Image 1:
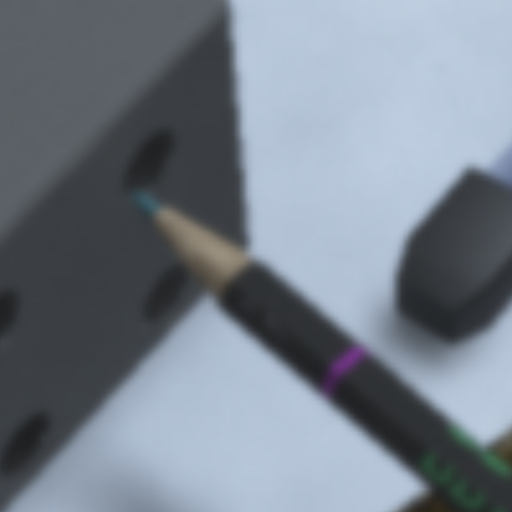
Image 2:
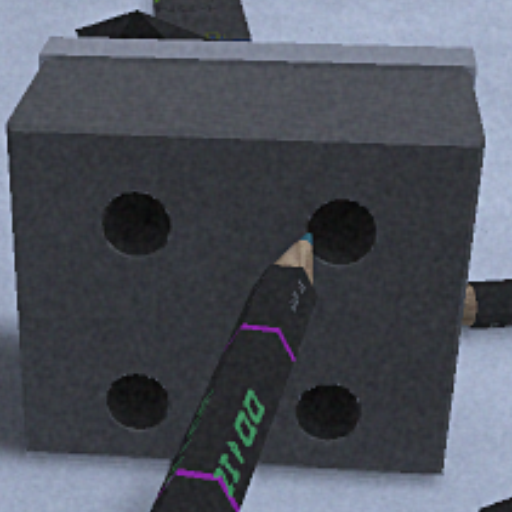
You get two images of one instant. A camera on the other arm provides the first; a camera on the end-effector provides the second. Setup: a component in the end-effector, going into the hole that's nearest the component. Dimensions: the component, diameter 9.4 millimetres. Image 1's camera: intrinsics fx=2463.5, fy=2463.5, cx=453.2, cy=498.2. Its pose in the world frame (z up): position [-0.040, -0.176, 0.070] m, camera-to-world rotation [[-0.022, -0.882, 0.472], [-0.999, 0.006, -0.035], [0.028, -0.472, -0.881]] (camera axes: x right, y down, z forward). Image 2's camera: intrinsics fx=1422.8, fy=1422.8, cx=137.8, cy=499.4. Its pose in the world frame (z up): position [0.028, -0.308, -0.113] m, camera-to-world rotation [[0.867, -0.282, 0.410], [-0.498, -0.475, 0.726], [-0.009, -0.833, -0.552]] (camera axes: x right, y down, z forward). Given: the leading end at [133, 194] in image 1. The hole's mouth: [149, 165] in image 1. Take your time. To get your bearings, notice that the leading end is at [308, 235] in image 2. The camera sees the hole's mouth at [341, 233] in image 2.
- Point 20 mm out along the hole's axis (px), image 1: [268, 240]
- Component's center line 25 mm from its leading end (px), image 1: [266, 307]
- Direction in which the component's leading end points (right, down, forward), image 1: [-0.73, -0.62, 0.30]
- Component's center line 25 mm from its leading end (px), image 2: [279, 306]
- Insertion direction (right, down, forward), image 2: [0.12, -0.55, 0.83]
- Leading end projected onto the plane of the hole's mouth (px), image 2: [308, 231]
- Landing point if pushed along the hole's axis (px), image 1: [125, 189]

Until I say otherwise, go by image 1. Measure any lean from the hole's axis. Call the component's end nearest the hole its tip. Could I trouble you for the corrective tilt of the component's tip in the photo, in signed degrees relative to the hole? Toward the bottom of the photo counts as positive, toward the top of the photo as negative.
+7°

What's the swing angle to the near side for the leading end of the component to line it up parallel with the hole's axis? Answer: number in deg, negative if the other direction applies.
3

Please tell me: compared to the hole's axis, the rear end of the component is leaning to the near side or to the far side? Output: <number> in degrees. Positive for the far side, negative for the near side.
-3

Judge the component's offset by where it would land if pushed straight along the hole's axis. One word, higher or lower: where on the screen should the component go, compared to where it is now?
higher

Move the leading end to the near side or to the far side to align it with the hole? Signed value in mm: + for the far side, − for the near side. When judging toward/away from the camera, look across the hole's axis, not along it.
2.3

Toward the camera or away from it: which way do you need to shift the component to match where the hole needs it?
Away

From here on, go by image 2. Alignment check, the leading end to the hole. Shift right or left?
Right

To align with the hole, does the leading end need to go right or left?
Right
